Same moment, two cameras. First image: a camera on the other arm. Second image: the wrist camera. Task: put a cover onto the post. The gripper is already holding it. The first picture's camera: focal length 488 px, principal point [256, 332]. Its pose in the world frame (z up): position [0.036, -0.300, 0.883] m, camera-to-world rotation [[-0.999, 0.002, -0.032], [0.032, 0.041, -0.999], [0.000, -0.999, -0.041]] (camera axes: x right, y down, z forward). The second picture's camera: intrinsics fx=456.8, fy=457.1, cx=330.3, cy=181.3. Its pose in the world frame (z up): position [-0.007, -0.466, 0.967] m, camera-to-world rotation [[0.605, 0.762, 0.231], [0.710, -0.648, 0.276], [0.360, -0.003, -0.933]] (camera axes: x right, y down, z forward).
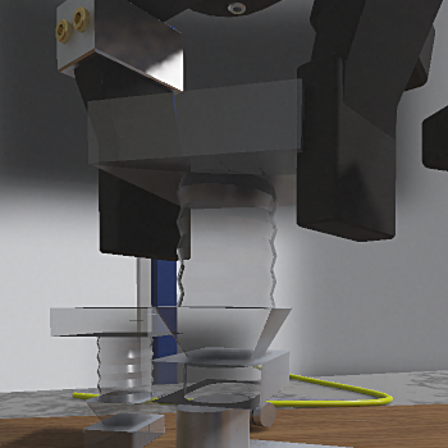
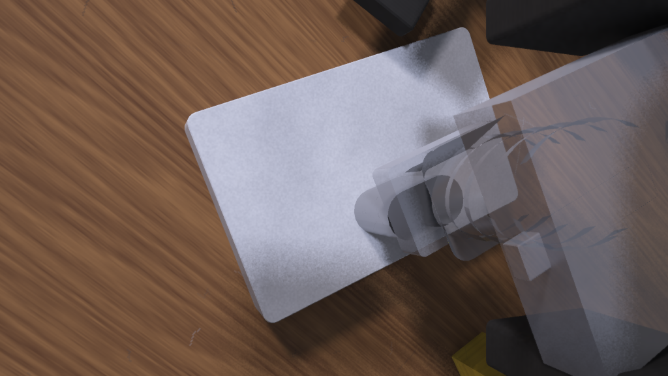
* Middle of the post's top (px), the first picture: [214, 402]
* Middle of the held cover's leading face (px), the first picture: [227, 391]
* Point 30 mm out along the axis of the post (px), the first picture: [213, 277]
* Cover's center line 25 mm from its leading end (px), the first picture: [228, 283]
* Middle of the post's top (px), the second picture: [426, 207]
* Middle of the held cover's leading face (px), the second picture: [438, 186]
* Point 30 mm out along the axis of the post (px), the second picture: [507, 214]
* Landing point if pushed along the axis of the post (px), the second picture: [431, 186]
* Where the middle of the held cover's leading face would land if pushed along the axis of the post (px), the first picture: [227, 406]
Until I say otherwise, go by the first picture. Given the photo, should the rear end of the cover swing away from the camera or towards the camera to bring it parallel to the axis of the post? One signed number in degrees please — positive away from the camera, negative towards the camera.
+1
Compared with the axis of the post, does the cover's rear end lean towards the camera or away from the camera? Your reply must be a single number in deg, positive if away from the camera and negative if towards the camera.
-1
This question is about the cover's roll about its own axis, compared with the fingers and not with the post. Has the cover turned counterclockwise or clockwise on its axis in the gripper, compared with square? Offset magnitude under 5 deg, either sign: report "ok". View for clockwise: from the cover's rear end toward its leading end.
Counterclockwise
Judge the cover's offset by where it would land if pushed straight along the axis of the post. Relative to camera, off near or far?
Near
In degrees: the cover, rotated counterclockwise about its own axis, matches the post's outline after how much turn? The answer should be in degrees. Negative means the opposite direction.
-2
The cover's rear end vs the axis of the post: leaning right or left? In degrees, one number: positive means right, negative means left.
+1
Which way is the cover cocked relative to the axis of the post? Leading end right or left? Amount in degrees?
1 deg left
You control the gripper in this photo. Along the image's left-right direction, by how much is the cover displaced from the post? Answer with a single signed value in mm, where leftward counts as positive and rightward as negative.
-3.1 mm
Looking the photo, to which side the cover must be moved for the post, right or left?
Left
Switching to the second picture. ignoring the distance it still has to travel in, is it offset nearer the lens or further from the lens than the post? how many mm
further from the lens, 1.1 mm
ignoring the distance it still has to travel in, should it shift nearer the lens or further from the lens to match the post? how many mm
nearer the lens, 1.1 mm
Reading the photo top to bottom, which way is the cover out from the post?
Toward the top
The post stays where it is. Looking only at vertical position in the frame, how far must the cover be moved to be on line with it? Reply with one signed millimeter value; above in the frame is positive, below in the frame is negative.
-5.6 mm
